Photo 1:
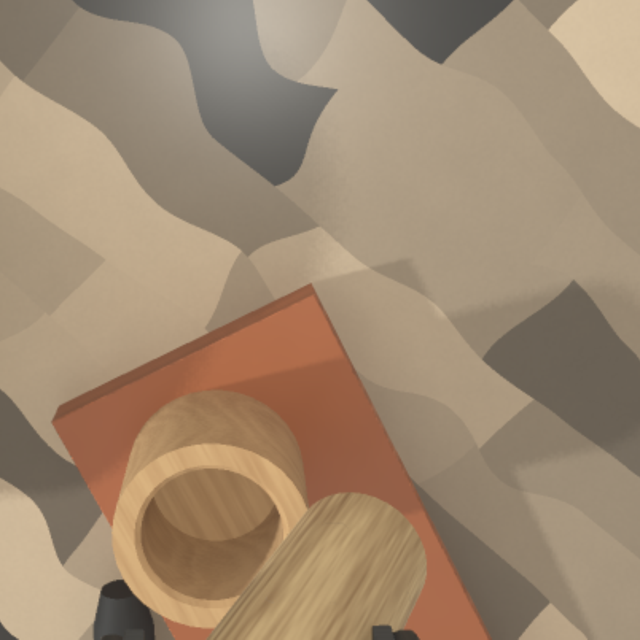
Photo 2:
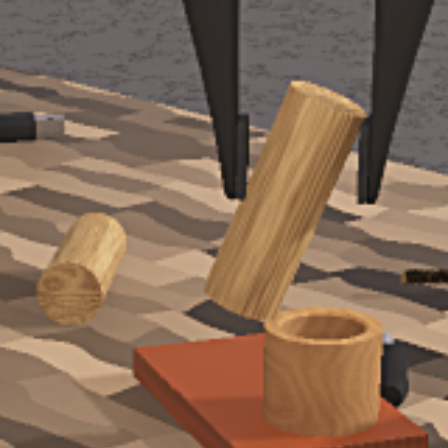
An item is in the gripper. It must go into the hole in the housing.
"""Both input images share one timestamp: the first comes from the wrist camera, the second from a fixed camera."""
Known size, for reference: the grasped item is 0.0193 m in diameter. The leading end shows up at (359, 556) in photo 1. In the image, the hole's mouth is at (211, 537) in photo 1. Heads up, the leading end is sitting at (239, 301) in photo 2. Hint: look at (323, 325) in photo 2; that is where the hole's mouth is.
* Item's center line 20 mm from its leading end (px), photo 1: (314, 628)
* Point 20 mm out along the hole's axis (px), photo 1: (207, 608)
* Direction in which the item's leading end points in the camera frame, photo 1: [0.38, -0.21, 0.90]
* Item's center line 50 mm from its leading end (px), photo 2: (321, 115)
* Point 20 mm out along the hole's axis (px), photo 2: (326, 246)
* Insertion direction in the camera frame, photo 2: [0.00, 0.91, 0.41]
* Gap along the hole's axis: 5 mm
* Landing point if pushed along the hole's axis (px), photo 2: (239, 320)
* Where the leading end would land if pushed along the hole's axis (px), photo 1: (355, 540)

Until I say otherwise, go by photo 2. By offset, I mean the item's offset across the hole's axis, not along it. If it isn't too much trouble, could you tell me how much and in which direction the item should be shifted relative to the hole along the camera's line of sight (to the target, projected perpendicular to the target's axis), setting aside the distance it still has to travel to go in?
2 mm toward the camera

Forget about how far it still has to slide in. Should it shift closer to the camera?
Yes

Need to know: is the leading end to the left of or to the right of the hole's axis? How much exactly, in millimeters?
Left, 21 mm

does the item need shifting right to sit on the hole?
yes

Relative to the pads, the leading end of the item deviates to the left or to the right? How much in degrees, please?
Left, 22°

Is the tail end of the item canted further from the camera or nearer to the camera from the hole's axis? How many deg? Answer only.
Nearer, 1°

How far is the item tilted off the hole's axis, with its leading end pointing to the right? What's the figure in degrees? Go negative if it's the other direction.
-22
